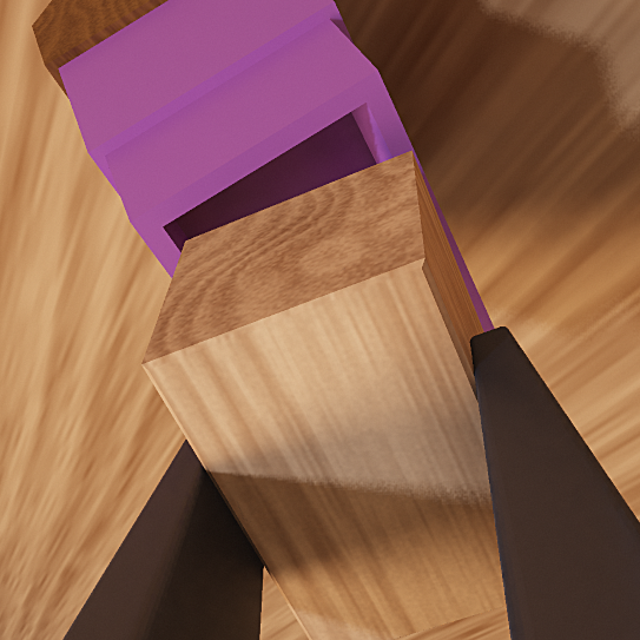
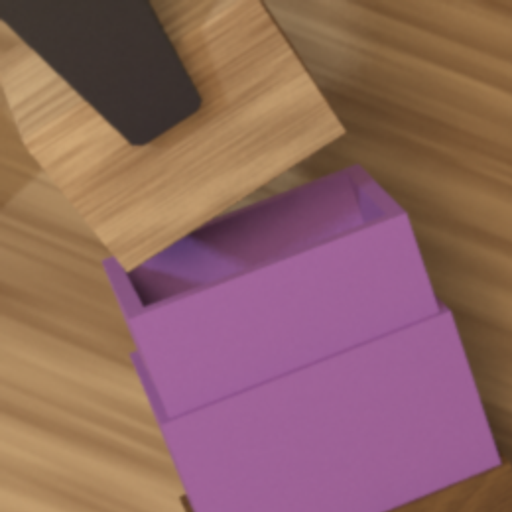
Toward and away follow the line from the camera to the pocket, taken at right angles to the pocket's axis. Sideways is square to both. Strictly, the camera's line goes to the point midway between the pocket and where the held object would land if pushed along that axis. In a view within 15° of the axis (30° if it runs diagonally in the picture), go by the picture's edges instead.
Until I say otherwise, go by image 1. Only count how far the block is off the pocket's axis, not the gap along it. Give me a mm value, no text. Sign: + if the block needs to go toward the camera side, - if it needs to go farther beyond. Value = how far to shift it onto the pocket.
-1

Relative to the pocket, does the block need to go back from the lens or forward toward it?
Back from the lens, 1 mm.

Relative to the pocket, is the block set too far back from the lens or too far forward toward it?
Too far forward toward the lens, 1 mm.

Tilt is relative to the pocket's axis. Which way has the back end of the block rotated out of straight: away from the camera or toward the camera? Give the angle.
Toward the camera, 16°

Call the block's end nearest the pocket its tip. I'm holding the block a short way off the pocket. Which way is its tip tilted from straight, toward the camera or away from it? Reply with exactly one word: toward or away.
away

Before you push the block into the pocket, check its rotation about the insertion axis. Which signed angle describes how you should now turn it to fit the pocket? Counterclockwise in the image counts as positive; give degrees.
+3°

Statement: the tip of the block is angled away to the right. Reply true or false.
true

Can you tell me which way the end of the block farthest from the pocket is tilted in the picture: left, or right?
Left

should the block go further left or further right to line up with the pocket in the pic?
further right

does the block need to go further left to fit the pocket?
no
